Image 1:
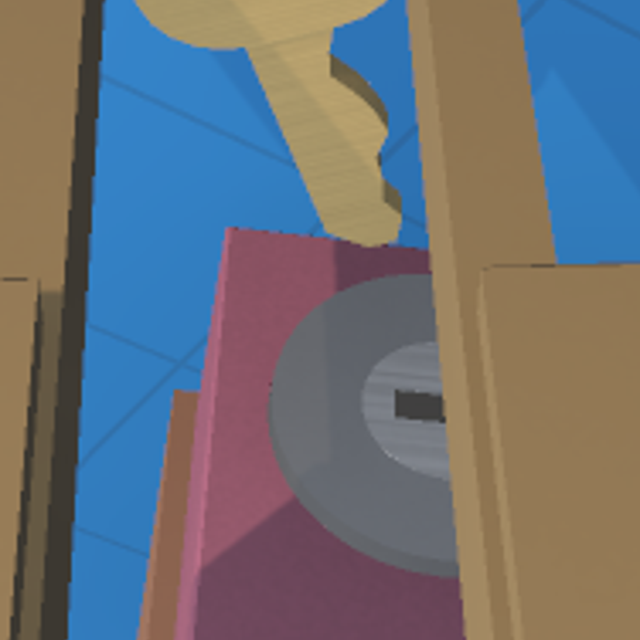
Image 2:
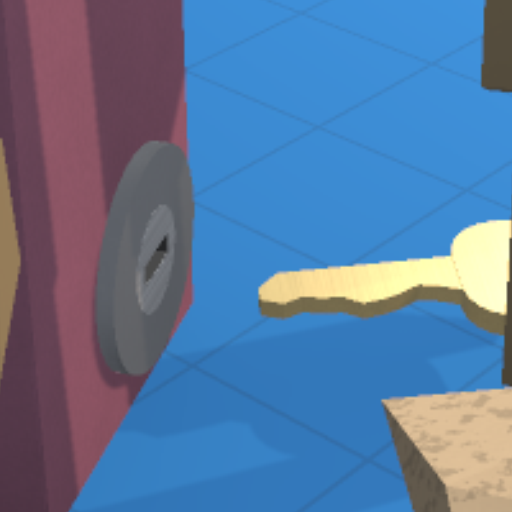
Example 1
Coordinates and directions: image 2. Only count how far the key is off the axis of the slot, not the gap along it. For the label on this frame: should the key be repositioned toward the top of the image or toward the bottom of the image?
Top

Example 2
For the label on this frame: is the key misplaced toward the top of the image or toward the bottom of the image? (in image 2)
Bottom

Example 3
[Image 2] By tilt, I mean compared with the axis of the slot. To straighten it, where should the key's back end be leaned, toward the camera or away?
It should be leaned toward the camera.

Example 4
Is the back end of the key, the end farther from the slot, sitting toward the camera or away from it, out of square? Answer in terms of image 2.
Away from it

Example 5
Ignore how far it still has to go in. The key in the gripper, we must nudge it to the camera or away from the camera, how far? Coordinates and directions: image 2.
To the camera, 11 mm.

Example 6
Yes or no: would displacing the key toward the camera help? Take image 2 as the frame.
Yes

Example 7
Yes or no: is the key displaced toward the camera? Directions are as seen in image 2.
No

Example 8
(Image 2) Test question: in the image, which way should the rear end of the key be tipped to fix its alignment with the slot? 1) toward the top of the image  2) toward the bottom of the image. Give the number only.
2

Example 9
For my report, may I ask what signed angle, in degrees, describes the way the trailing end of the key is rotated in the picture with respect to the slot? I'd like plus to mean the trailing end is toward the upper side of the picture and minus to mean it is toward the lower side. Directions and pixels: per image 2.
+15°
